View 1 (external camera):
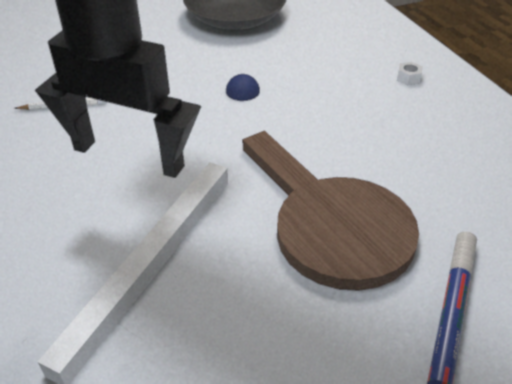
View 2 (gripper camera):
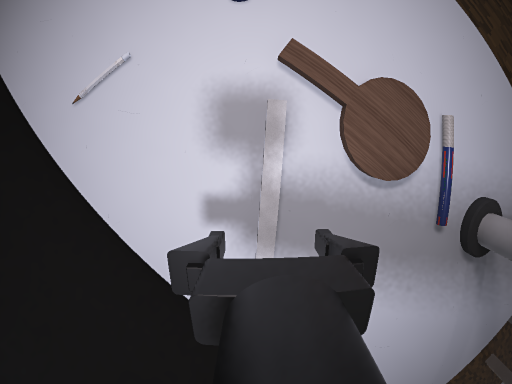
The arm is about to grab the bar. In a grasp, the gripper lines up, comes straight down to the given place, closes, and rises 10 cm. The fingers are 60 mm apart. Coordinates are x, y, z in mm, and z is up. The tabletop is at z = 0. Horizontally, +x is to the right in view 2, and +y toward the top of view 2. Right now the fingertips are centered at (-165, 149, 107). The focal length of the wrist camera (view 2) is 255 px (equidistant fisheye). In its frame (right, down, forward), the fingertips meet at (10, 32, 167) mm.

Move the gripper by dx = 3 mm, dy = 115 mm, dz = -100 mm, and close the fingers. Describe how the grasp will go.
A finger catches its edge, and pushes it aside.

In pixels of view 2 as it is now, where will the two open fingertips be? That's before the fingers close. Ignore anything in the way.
(237, 95) and (296, 95)

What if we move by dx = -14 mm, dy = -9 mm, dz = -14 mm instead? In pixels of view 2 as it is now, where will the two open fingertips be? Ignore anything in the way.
(208, 245) and (290, 244)

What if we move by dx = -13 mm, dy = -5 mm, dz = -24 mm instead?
(212, 235) and (290, 235)
